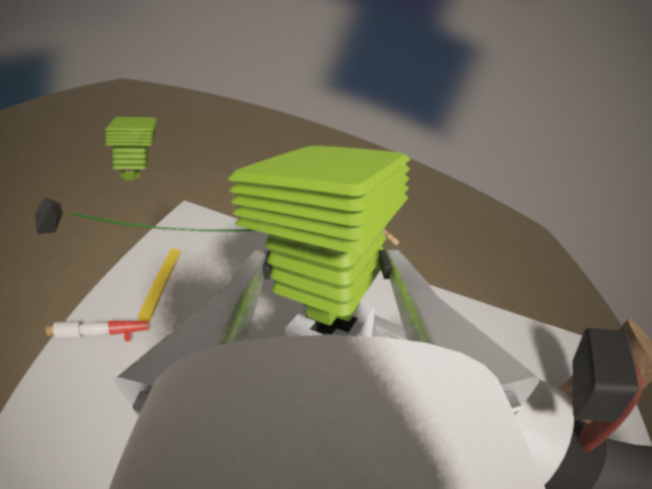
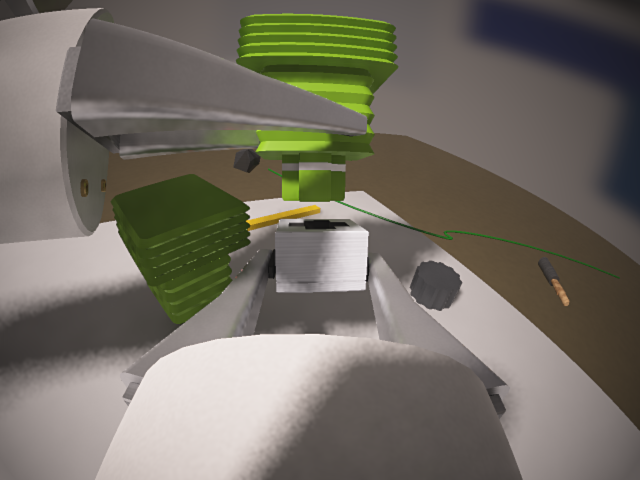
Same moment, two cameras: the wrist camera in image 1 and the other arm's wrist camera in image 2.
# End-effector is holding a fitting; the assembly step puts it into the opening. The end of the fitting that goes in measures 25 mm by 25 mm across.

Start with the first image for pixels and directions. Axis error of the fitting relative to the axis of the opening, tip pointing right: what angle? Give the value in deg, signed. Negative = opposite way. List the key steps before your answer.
Tip at (331, 306)
50 mm back along its center line: (328, 210)
If it were straight, that would be at (329, 210)
The difference has a component of 0.8 px left
At about 2.52 px/mm, that's 0.8 / 2.52 = 0.3 mm
Its tail end leans asin(0.3 / 50) = 0° that way
Final answer: 0

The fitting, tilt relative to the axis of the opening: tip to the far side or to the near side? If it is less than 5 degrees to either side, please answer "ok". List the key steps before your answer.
If it were straight, the fitting would be seen about 49° from end-on
It's seen about 49° from end-on
Its tail end leans 49 - 49 = 0°
Final answer: ok

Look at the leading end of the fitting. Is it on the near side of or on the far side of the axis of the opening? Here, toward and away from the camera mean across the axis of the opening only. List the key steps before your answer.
The first image: tip at (331, 306), opening at (331, 317)
The second image: tip at (312, 199), opening at (318, 224)
Let g be the gap along the axis, d the offset away from the first image's camera, and s the offset to the right in the first image
s ≈ 0.0 mm
In the first image it looks 5.5 mm out along the axis: 0.72 g + 0.69 d = 5.5
In the second image it looks 10.1 mm out along the axis: 0.99 g + 0.08 d - 0.13 s = 10.1
Solving: g = 10.4 mm, d = -2.9 mm
Final answer: Near side

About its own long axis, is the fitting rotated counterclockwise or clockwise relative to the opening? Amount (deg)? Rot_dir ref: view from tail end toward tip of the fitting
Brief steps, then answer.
Across its tip, its midline runs from (310, 299) to (353, 313)
Matched to the opening, that would run from (310, 299) to (353, 313)
So it's rolled about 0°
Final answer: 0 degrees

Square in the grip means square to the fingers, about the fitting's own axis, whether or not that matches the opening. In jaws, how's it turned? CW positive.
+29°

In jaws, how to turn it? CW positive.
-29°
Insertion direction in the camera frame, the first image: [0.02, 0.87, 0.48]
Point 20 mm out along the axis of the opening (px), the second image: (318, 177)
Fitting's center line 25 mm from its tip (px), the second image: (313, 140)
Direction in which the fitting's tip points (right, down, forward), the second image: [-0.01, 0.98, 0.20]
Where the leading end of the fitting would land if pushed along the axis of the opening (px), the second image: (312, 224)
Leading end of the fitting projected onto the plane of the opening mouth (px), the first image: (331, 321)

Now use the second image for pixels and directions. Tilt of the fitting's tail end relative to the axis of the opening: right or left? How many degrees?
0 degrees
